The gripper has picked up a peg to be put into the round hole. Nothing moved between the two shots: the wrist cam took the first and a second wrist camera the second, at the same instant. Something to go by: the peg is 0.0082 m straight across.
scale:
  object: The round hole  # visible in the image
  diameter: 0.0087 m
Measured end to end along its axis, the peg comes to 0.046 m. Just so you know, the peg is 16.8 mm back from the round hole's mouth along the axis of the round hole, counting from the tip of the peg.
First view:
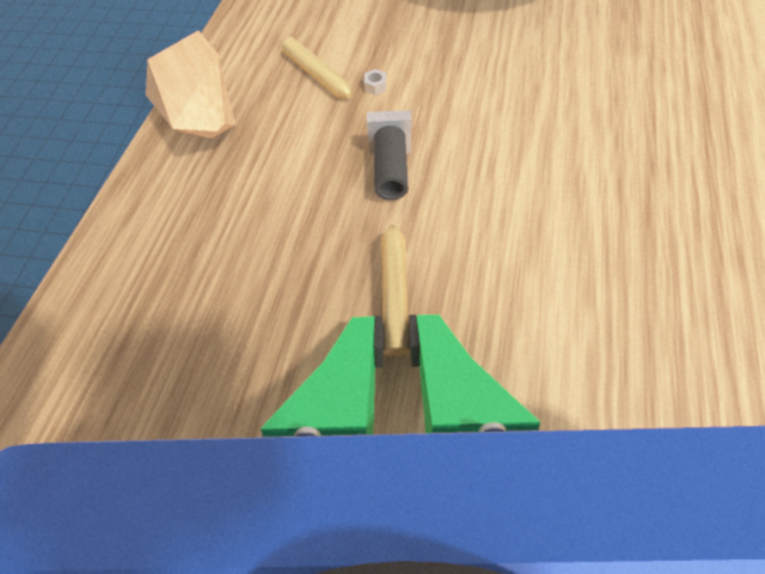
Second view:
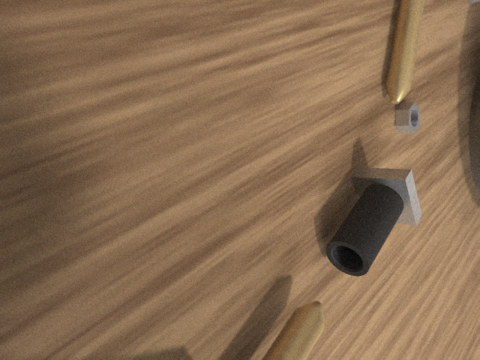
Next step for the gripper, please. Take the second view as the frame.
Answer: It's lined up and straight, so push it straight in.
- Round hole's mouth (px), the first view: [391, 189]
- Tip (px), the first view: [392, 227]
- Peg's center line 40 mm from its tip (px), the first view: [396, 333]
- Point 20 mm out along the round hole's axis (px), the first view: [392, 234]
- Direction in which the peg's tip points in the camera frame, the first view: [-0.02, -0.90, 0.44]
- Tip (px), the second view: [318, 304]
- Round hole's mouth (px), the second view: [346, 259]
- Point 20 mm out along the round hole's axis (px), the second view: [312, 314]
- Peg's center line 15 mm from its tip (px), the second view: [288, 352]
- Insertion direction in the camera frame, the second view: [0.56, -0.58, 0.59]
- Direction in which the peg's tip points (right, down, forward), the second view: [0.56, -0.58, 0.59]
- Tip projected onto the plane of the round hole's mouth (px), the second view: [346, 258]
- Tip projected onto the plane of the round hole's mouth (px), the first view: [391, 189]
